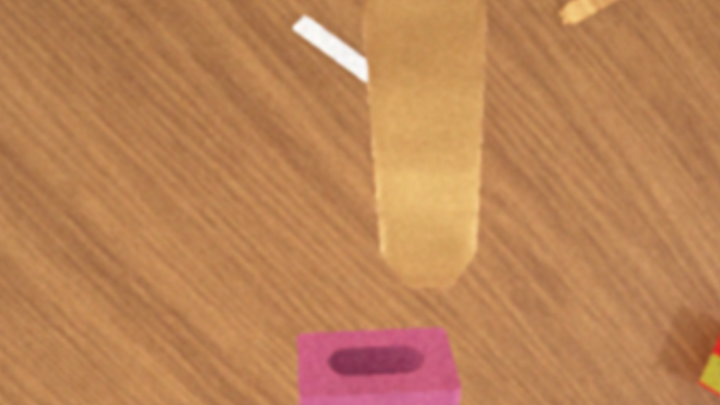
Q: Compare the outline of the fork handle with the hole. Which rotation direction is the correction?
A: Counterclockwise
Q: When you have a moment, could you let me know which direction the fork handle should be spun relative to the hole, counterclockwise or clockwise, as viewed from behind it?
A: Counterclockwise
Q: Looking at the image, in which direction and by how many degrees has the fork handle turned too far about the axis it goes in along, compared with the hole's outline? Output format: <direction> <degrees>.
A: clockwise 6.7
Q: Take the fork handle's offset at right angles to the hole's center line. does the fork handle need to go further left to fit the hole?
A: yes
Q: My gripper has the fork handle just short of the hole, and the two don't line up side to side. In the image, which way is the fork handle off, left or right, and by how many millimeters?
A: Right, 5 mm
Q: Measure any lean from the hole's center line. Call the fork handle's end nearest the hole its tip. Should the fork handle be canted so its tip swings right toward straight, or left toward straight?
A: Left
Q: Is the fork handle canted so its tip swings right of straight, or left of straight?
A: Right
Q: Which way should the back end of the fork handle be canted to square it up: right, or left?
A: It should be canted right.
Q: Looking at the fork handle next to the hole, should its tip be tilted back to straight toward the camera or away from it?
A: Its tip should be tilted back toward the camera.
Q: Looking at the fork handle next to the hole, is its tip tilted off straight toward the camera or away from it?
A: Its tip is tilted off away from the camera.
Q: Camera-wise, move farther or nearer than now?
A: Nearer
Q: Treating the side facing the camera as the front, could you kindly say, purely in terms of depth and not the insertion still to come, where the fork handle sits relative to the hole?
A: Behind it
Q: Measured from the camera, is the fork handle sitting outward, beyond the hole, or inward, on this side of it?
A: Outward
